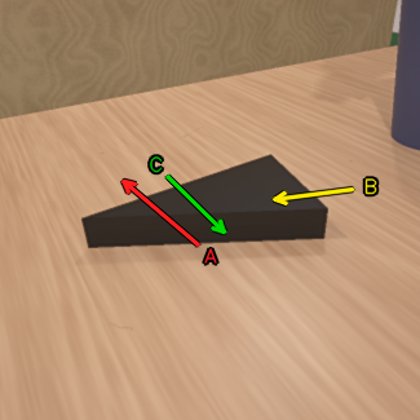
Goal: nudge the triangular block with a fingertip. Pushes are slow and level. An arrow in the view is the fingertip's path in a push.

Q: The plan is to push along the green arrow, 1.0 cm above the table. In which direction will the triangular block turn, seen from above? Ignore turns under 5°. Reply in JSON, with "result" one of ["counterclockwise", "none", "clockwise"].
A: {"result": "counterclockwise"}
